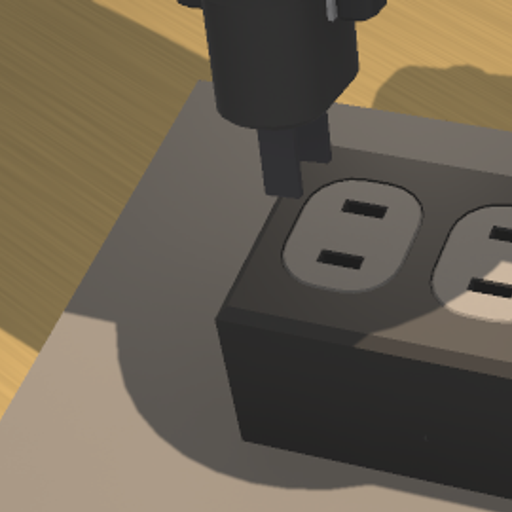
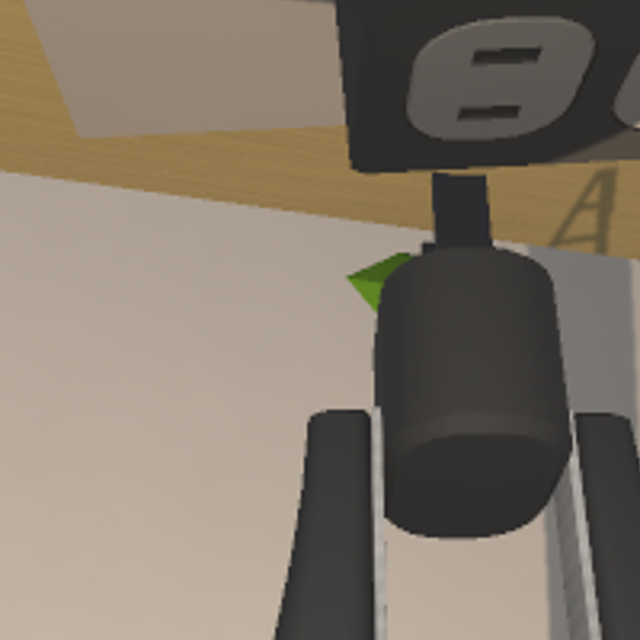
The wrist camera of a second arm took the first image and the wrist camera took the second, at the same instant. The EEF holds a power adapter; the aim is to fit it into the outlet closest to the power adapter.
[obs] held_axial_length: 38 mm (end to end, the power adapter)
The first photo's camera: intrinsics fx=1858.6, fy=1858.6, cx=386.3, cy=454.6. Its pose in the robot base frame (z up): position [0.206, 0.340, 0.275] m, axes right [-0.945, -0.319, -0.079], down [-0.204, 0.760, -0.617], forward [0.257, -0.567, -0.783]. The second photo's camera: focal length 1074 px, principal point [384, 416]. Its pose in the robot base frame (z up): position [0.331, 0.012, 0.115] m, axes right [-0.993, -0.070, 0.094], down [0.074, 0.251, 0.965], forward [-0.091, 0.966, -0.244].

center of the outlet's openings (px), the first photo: [352, 234]
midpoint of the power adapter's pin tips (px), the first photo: [299, 178]
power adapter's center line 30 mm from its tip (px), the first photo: [279, 9]
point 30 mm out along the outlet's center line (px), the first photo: [335, 102]
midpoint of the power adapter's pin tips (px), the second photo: [451, 211]
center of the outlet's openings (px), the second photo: [497, 85]
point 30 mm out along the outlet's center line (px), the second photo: [528, 315]
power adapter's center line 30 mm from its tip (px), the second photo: [466, 427]
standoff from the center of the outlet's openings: 15 mm
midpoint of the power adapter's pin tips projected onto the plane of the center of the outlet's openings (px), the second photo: [438, 103]
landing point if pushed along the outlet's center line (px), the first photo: [309, 240]
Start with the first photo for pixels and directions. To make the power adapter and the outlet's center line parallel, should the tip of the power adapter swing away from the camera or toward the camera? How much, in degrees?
away, 15.4°
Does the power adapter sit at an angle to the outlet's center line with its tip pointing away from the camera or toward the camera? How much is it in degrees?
toward, 15.4°
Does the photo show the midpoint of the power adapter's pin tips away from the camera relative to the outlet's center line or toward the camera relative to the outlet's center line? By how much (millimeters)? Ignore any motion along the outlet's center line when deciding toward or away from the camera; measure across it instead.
0 mm
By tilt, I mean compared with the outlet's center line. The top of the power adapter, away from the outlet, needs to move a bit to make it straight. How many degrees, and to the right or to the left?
1.9° to the left
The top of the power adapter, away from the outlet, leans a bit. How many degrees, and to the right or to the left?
1.9° to the right
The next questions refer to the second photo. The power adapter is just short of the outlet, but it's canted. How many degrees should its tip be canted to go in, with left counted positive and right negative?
+1.7°
